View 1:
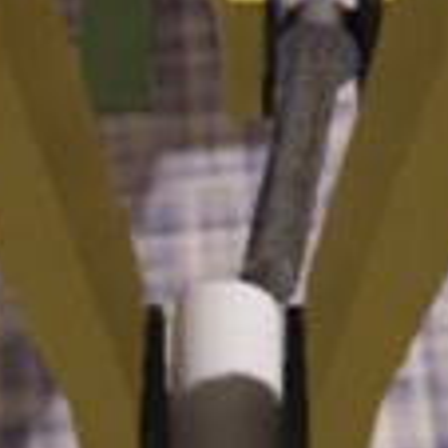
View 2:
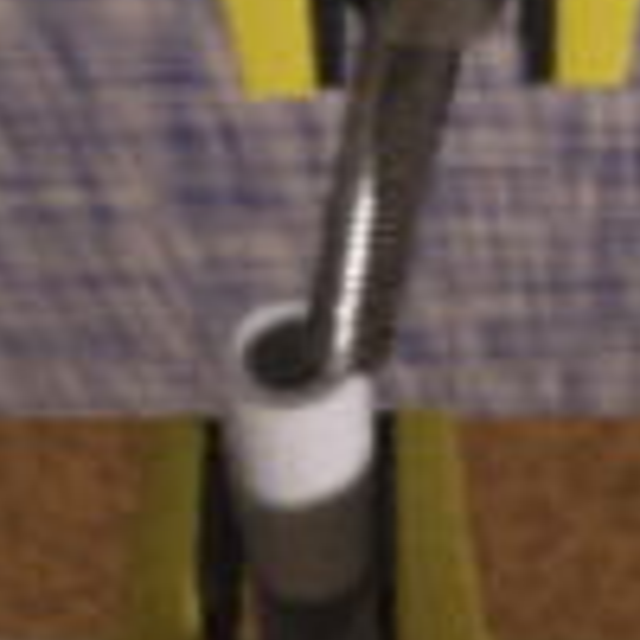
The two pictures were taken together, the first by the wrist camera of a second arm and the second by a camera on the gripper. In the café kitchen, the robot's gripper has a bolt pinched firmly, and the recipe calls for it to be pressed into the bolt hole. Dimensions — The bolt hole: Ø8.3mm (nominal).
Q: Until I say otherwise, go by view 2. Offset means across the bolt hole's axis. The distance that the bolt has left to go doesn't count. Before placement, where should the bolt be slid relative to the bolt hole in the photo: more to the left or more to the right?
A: It should be slid more to the left.

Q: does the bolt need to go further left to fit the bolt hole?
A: yes

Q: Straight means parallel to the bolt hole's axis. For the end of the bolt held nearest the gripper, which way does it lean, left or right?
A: right

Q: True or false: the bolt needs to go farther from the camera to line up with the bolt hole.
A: True

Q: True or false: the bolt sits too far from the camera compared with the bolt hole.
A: False

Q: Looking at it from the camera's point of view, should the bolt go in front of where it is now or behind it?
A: behind
